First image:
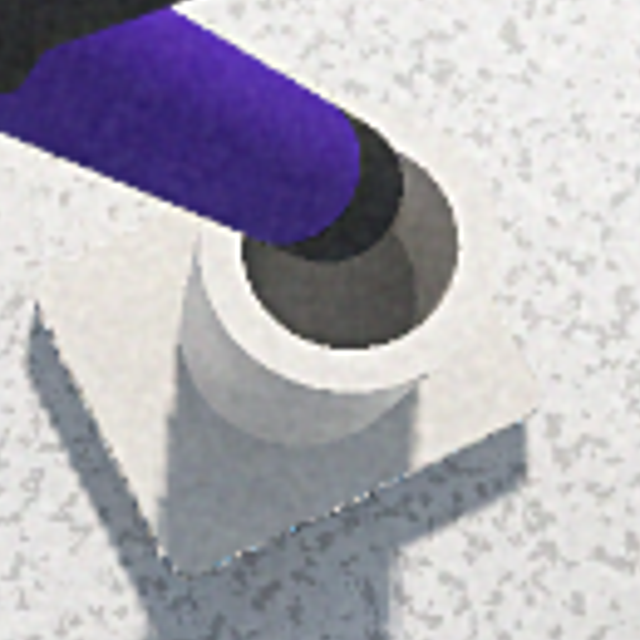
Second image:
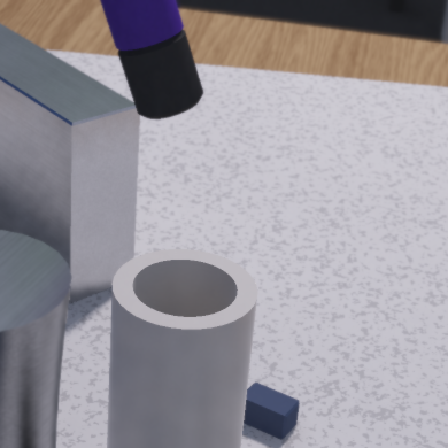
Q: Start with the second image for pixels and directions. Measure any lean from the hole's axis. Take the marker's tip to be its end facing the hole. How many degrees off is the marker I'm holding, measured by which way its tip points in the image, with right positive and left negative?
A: 20.4°
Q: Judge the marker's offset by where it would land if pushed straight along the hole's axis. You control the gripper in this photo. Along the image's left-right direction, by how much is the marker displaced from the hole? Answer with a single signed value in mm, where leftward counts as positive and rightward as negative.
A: +4.1 mm
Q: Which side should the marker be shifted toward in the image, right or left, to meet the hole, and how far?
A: Right, 4.1 mm
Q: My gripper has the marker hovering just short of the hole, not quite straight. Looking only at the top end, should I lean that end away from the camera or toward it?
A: Toward the camera.
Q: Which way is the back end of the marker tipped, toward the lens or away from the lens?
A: Away from the lens
